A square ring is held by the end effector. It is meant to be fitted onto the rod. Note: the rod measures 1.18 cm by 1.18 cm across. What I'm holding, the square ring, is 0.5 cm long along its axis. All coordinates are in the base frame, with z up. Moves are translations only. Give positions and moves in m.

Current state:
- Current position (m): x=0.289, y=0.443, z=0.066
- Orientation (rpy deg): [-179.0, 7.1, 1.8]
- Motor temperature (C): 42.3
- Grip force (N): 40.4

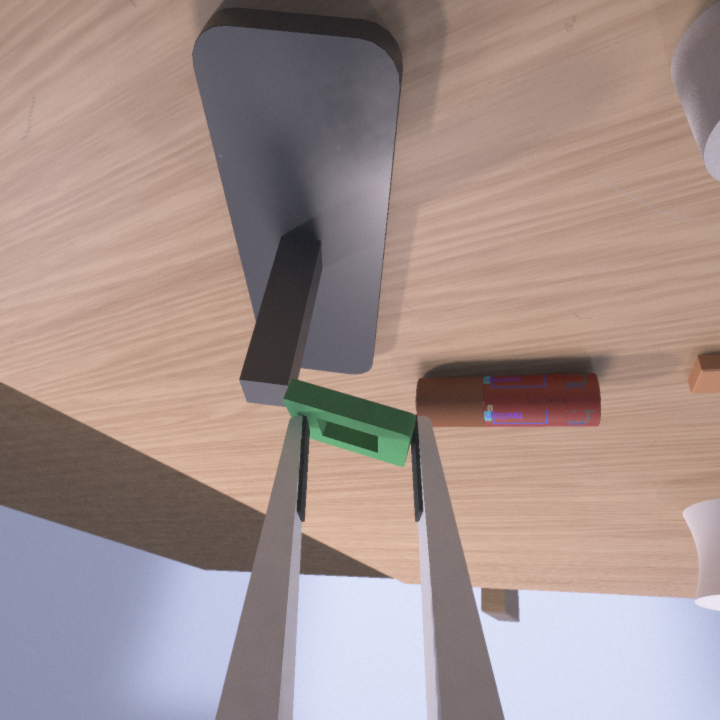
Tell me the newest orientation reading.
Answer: [-179.0, 7.1, 1.8]
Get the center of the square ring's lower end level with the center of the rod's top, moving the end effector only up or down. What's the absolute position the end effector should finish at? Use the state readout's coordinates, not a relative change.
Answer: x=0.289, y=0.443, z=0.059
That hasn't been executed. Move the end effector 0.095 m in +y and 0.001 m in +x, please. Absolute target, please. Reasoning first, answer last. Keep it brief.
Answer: Now at x=0.289, y=0.443, z=0.066
Move by x=0.001, y=0.095, z=0.000
x: 0.289 + 0.001 = 0.290
y: 0.443 + 0.095 = 0.538
z: 0.066 + 0.000 = 0.066
So: x=0.290, y=0.538, z=0.066
